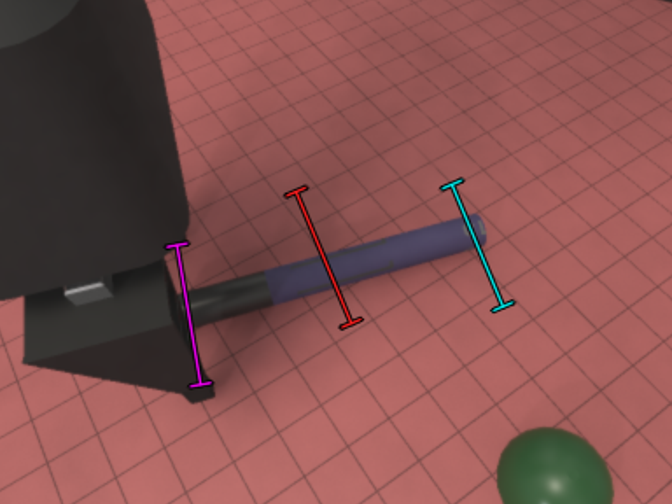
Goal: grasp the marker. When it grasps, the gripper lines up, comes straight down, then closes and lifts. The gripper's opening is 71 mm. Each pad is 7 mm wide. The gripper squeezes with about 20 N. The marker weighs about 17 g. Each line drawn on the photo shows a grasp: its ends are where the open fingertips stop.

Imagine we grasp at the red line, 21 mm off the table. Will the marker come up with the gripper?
No.
